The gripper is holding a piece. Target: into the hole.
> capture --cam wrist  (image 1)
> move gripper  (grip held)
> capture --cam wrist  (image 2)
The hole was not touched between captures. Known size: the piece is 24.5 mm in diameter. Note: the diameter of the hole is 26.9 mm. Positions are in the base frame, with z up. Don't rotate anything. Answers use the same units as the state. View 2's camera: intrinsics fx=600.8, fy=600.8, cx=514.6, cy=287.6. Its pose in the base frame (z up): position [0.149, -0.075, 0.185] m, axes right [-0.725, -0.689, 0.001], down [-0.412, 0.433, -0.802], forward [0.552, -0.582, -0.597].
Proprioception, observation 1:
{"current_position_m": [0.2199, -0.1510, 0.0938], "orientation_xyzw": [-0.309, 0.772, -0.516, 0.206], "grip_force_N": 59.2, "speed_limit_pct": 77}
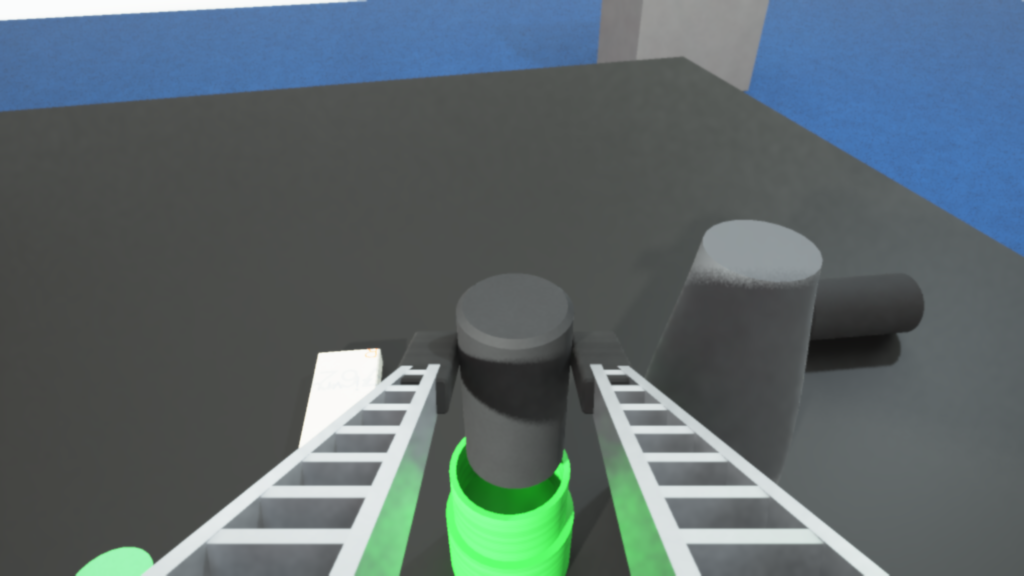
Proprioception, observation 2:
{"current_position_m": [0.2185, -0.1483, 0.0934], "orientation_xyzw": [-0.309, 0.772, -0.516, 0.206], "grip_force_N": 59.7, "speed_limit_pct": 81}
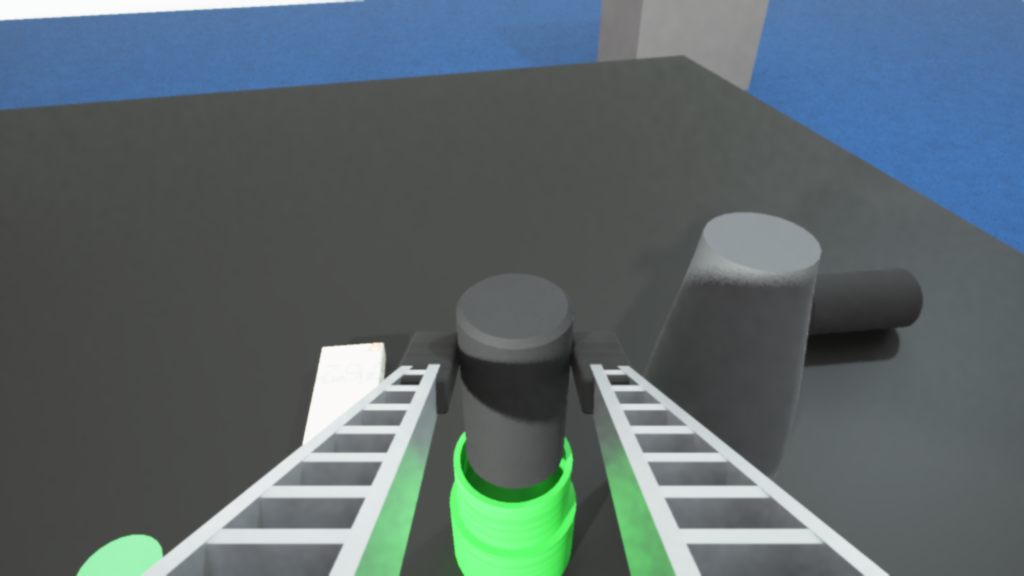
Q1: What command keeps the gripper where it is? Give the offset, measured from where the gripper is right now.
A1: [0.0000, 0.0000, 0.0000]
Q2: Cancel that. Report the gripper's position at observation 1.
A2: [0.2199, -0.1510, 0.0938]
